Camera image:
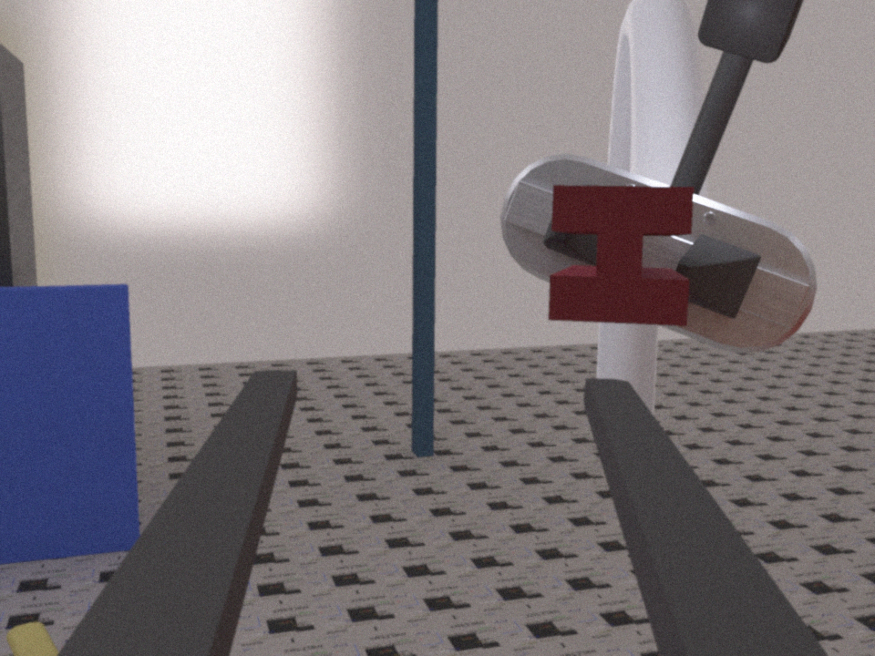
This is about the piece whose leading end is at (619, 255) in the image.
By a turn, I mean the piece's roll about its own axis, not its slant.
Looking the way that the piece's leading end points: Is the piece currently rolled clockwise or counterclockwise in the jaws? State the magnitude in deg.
Clockwise, 19°
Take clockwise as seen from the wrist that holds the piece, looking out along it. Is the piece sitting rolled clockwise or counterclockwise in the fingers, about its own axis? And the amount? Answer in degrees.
Clockwise, 19°
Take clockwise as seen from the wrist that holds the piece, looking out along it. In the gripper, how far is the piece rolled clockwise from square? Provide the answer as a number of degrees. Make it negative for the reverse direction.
+19
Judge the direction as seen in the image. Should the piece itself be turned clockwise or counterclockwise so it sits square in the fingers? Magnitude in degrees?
Clockwise, 19°
